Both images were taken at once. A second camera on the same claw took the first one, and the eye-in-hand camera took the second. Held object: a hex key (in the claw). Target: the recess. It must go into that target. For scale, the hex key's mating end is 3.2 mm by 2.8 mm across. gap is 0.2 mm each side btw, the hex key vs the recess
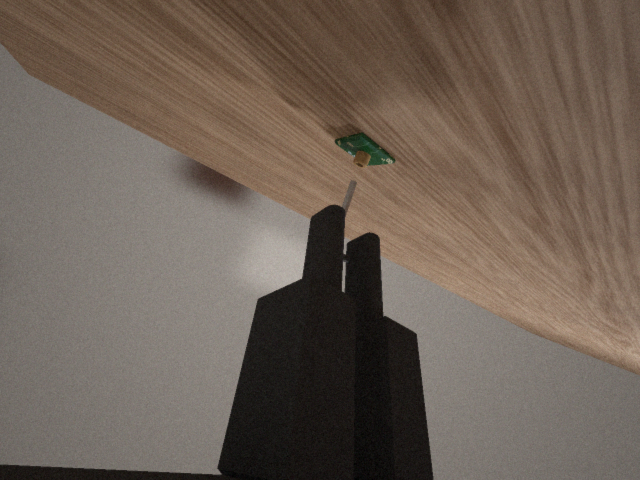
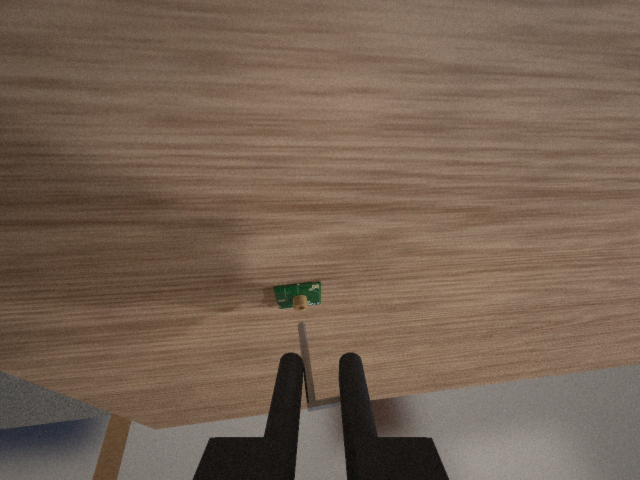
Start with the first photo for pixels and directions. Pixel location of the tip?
[353, 181]
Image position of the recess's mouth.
[359, 165]
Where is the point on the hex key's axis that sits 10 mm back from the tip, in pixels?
[346, 203]
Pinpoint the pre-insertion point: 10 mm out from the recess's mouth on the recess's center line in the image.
[350, 186]
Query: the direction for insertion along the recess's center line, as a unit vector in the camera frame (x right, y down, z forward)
[0.39, -0.92, 0.05]
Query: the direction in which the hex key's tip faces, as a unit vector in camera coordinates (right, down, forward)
[0.33, -0.94, 0.09]
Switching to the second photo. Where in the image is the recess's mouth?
[300, 308]
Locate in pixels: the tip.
[301, 324]
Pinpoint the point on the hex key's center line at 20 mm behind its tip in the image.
[307, 372]
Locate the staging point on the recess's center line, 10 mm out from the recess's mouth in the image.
[302, 329]
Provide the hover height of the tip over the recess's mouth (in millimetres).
8
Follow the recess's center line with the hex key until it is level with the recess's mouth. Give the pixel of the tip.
[299, 306]
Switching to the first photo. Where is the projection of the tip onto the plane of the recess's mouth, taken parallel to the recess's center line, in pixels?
[361, 164]
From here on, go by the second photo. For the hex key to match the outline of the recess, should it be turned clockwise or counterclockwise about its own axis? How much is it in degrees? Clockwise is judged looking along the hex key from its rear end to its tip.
Can't tell exactly from this view: probably between 22° clockwise and 26° counterclockwise. I'd look again from closer, or from another side.
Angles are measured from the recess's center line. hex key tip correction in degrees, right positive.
2
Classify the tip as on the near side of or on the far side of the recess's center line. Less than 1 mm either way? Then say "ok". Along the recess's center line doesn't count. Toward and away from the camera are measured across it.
near side
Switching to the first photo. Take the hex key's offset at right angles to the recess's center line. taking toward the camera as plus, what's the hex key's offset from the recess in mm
+1 mm
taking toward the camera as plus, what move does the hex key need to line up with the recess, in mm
-1 mm
